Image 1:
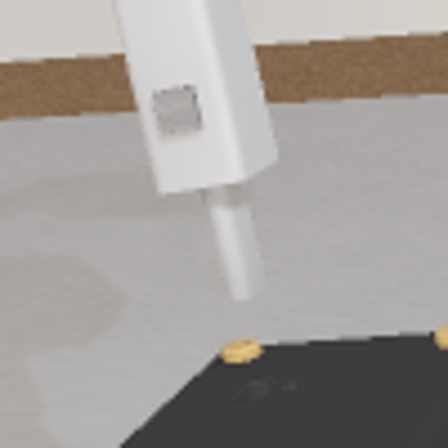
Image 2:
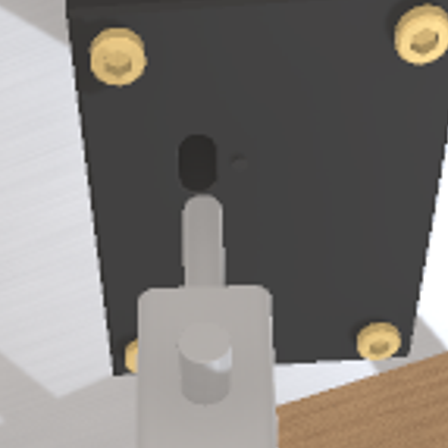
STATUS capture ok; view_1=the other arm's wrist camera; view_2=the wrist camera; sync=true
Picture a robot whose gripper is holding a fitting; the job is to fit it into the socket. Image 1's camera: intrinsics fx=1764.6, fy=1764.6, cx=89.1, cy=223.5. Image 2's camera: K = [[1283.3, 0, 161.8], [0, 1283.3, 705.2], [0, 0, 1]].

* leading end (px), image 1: (246, 294)
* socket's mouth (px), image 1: (256, 390)
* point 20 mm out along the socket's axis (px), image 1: (229, 264)
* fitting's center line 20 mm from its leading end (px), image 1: (216, 166)
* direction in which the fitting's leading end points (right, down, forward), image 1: [0.24, 0.96, 0.16]
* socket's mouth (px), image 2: (197, 164)
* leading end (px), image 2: (203, 223)
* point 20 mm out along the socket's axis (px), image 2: (205, 282)
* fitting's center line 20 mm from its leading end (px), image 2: (205, 347)
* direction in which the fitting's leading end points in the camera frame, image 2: [0.00, -0.89, 0.46]
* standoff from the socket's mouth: 14.1 mm
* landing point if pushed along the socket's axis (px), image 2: (197, 141)
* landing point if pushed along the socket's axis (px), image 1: (265, 381)

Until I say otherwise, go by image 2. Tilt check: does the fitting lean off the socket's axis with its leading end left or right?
right

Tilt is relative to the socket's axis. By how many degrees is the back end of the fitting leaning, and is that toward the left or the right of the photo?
2°, toward the left.

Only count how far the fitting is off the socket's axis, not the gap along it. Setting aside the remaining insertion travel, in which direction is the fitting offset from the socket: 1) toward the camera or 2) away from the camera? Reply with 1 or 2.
1

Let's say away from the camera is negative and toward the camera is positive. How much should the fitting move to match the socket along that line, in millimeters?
-3.7 mm
